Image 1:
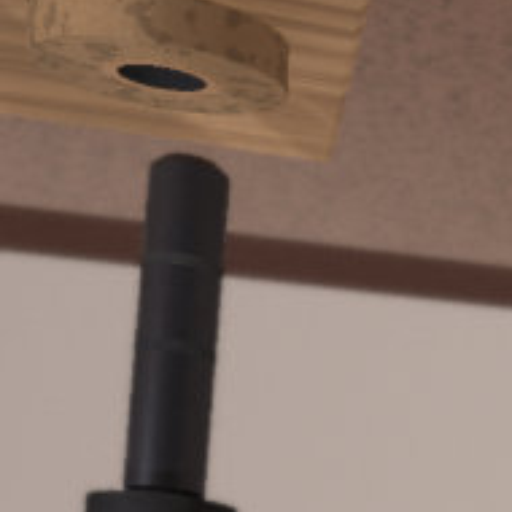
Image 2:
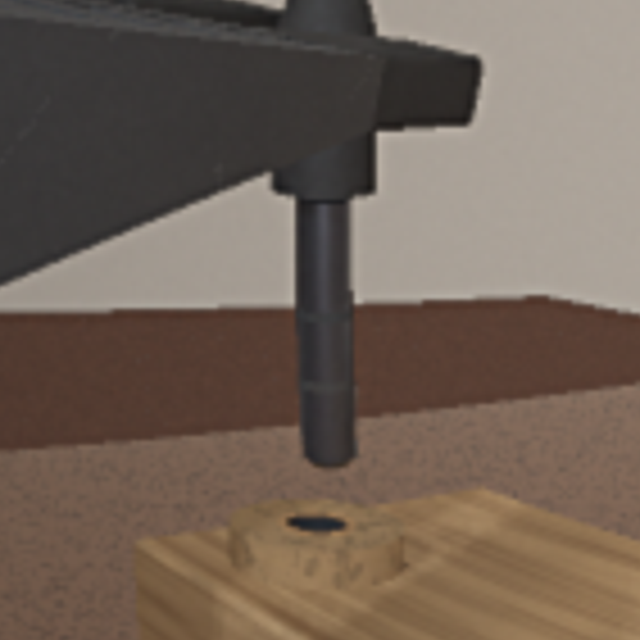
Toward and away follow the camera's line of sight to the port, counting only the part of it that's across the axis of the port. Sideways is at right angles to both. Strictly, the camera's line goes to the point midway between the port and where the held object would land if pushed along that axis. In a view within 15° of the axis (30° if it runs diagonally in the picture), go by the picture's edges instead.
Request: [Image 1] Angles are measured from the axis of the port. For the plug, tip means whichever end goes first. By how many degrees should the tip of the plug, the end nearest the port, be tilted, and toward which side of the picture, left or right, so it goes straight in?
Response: 3° to the left
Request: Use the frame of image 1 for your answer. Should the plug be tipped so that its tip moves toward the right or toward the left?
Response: Its tip should move toward the left.
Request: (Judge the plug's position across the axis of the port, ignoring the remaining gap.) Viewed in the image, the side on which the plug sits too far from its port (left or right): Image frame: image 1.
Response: Right
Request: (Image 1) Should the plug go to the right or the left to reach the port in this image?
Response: The left
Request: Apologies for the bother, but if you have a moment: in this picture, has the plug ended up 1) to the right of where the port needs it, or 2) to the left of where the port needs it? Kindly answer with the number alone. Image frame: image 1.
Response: 1
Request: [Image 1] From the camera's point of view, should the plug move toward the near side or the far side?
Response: Toward the near side.
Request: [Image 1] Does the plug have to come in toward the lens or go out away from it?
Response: in
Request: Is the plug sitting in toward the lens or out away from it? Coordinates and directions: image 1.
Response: out
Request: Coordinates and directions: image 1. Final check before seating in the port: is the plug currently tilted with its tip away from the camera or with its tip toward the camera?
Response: It is tilted with its tip 6° away from the camera.
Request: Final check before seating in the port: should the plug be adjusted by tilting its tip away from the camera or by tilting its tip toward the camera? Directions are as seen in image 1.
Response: It should be adjusted by tilting its tip 6° toward the camera.
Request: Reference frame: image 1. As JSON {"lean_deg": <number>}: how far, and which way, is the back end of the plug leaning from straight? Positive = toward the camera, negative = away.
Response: {"lean_deg": 6}
